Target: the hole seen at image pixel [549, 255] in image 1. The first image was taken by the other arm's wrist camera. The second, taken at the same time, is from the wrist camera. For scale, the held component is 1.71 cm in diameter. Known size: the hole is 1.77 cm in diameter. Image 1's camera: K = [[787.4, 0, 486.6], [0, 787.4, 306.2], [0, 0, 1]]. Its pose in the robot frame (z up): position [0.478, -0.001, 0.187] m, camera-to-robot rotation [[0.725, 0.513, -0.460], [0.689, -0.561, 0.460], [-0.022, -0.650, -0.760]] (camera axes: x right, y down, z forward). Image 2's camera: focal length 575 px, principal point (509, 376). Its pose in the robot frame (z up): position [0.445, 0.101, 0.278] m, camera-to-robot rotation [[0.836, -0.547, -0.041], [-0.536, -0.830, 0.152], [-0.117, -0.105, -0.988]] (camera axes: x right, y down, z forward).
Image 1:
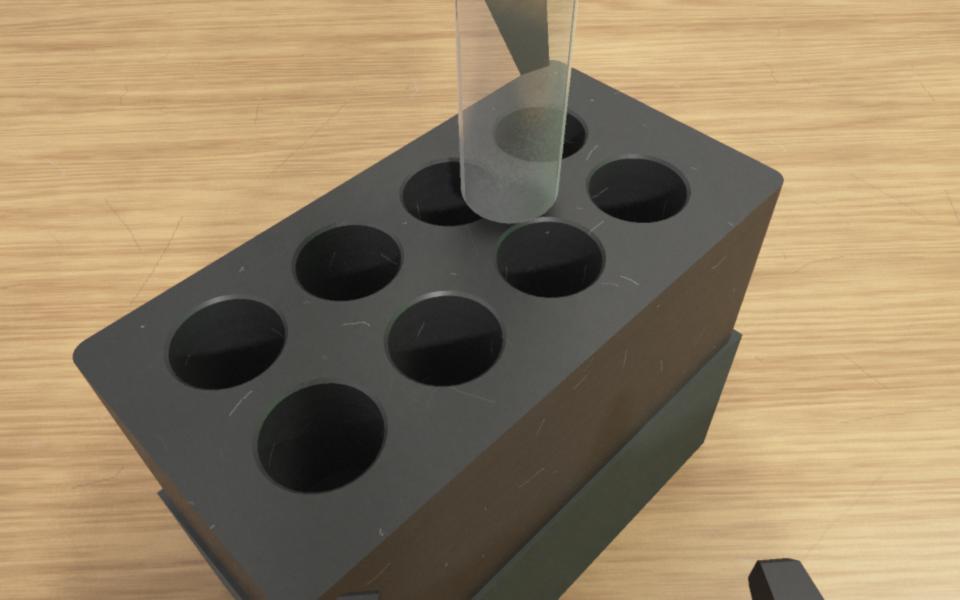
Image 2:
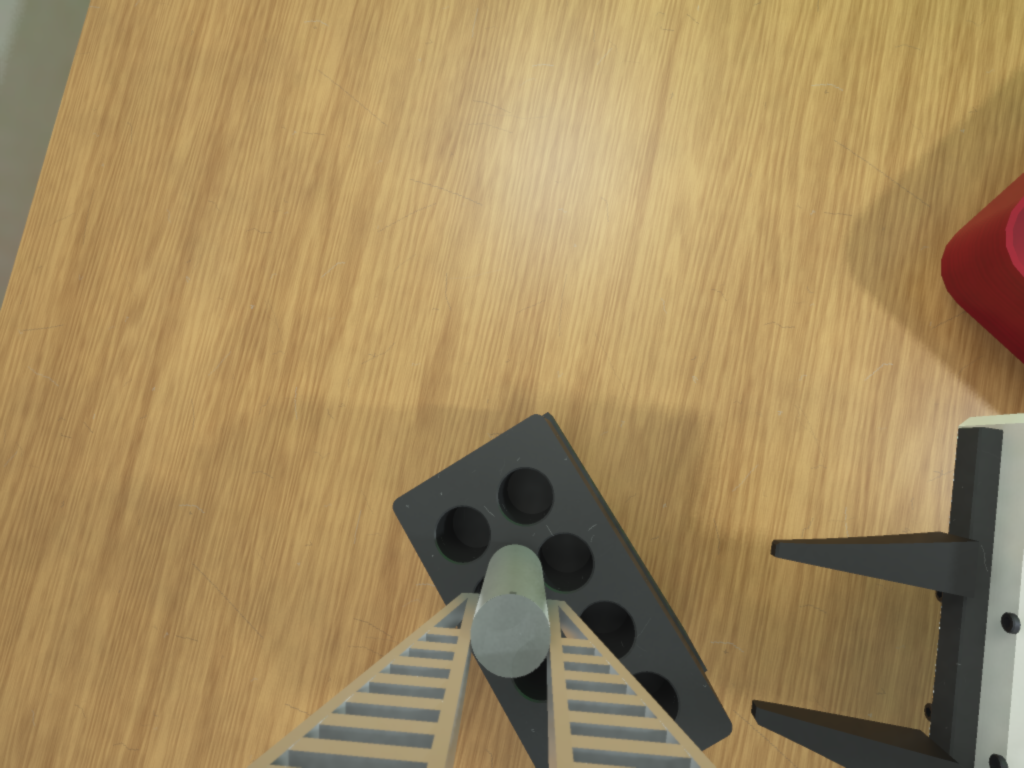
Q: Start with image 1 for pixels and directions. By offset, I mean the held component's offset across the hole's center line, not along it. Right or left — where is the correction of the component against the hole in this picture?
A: Right
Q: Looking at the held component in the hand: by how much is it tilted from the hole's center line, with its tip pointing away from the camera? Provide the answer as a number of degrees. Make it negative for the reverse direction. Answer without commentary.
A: +5
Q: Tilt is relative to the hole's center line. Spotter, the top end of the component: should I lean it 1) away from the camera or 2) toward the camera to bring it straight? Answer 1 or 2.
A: 1
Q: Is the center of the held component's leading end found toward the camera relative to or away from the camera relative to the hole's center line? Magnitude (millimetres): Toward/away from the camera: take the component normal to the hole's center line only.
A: Away, 14.0 mm
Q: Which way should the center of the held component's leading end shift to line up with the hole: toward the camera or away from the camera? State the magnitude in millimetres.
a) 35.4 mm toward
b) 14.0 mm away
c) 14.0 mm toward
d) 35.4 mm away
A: c
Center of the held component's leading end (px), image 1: (509, 190)
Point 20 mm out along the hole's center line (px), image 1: (554, 160)
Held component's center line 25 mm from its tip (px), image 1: (513, 74)
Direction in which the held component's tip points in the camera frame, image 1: [0.00, 0.58, 0.81]
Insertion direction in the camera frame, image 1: [0.02, 0.65, 0.76]
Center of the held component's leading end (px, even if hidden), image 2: (514, 571)
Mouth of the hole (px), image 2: (564, 562)
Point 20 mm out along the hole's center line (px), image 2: (563, 578)
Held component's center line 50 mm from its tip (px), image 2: (511, 623)
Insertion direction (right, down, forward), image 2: [0.12, 0.10, 0.99]
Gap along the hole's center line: 1.8 mm
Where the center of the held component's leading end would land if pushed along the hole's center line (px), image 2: (515, 570)
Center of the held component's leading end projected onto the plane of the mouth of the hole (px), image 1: (509, 198)
